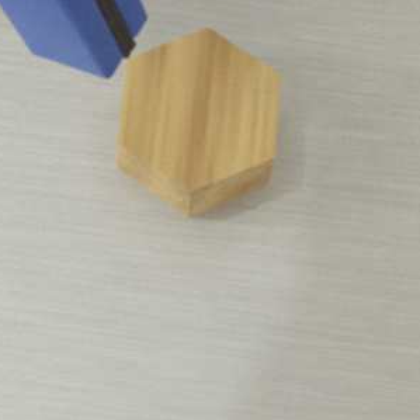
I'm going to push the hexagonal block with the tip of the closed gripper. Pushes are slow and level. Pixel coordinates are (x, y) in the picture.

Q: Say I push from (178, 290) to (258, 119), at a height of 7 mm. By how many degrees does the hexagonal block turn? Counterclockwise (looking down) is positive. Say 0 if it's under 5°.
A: 34
